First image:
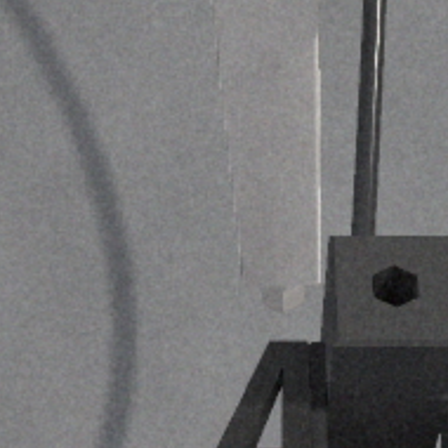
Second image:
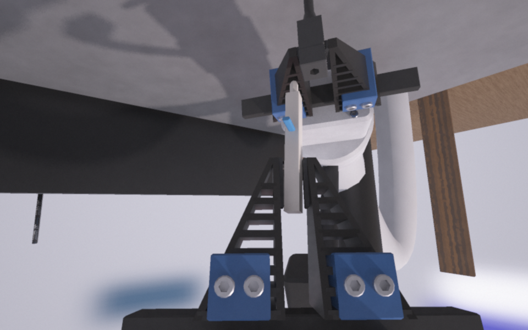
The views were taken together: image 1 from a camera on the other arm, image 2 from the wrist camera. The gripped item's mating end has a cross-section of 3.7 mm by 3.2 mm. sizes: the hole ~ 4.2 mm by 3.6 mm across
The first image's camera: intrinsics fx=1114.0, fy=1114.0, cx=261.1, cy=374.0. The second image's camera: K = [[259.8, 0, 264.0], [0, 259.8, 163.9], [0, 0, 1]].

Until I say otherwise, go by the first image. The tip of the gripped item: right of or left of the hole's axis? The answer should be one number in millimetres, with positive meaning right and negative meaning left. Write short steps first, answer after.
Tip at [283, 303], hole at [395, 286]
Gap along the axis ≈ 1.2 mm
Pushed straight in, it lands at [283, 312]
Its miss has a component of 109.1 px left
Scale that way ≈ 12.7 px/mm
Offset = 109.1 / 12.7 = 8.6 mm
So: -8.6
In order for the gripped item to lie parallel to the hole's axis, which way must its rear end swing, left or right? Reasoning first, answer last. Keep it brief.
Tip at [283, 303]
20 mm back along its center line: [272, 120]
If it were straight, that would be at [288, 120]
The difference has a component of 16.4 px left
At about 16.08 px/mm, that's 16.4 / 16.08 = 1.0 mm
Its rear end leans asin(1.0 / 20) = 3° that way, so its tip points right
So: Right
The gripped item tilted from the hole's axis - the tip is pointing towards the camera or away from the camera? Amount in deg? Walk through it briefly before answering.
If it were straight, the gripped item would be seen about 35° from end-on
It's seen about 35° from end-on
Its rear end leans 35 - 35 = 0°
So: 0°
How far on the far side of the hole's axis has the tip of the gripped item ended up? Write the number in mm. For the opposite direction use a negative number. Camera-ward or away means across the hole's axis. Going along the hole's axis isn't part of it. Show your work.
The first image: tip at [283, 303], hole at [395, 286]
The second image: tip at [294, 82], hole at [314, 71]
Let g be the gap along the axis, d the offset away from the first image's camera, and s the offset to the right in the first image
s ≈ -8.6 mm
In the first image it looks -2.7 mm out along the axis: 0.59 g + 0.81 d + 0.07 s = -2.7
In the second image it looks 2.8 mm out along the axis: 0.79 g - 0.62 d + 0.03 s = 2.8
Solving: g = 1.2 mm, d = -3.4 mm
So: -3.4
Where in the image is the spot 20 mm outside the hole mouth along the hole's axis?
[427, 104]
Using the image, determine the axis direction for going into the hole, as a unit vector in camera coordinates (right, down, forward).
[0.00, 0.51, 0.86]
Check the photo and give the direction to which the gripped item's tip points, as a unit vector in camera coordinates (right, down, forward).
[0.05, 0.51, 0.86]
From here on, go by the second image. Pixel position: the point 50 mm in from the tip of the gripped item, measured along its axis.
[293, 199]
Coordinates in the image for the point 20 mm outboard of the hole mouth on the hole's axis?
[318, 115]
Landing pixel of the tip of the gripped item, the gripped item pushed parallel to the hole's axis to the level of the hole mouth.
[293, 79]
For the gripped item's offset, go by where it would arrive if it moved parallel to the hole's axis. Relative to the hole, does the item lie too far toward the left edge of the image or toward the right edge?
It lies too far toward the left edge.
